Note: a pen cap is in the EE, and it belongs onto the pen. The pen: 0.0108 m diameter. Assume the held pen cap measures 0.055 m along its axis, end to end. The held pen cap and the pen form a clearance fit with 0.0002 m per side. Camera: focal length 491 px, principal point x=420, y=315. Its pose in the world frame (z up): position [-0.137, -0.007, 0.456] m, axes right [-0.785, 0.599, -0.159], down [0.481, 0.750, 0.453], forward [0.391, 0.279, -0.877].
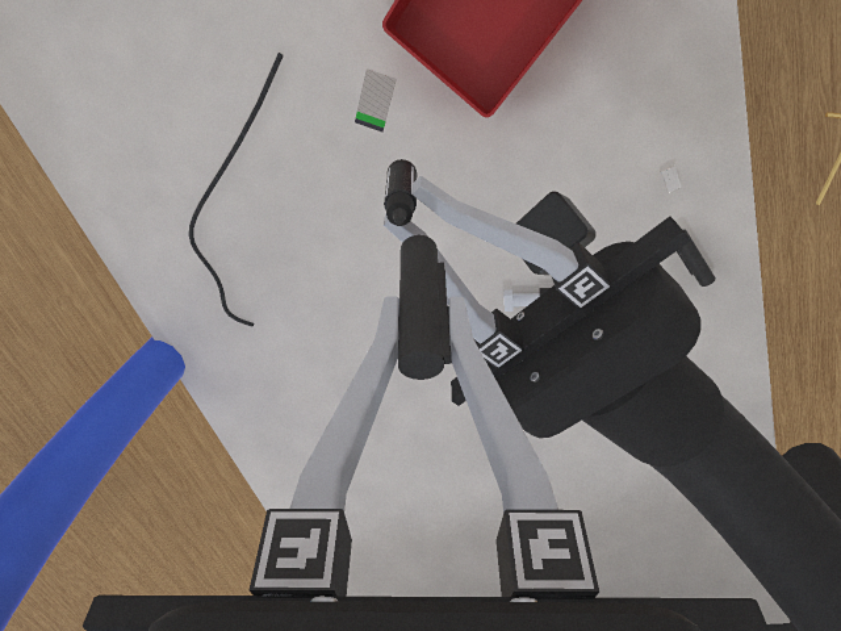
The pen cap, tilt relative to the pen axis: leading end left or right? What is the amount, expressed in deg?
Left, 1 degree

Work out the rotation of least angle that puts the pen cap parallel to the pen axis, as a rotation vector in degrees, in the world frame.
[6, -4, 1]

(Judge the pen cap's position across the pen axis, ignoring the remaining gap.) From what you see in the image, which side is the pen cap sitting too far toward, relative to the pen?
The right

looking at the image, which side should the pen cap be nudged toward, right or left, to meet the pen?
left

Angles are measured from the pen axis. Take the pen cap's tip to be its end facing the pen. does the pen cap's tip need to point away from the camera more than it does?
yes

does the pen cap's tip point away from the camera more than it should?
no

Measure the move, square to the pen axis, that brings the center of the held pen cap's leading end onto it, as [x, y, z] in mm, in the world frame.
[-1.4, -12.8, 3.5]

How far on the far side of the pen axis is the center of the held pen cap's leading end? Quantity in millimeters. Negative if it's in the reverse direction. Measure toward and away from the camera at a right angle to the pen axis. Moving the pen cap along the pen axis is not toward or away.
11

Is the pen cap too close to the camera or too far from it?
Too far
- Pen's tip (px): x=399, y=221
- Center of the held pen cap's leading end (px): x=418, y=249
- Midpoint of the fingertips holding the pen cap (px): x=424, y=308
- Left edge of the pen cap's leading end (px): x=400, y=248
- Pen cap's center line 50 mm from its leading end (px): x=420, y=352
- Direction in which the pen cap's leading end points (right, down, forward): [-0.01, -0.73, 0.69]
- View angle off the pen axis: 29 degrees
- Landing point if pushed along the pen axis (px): x=418, y=247
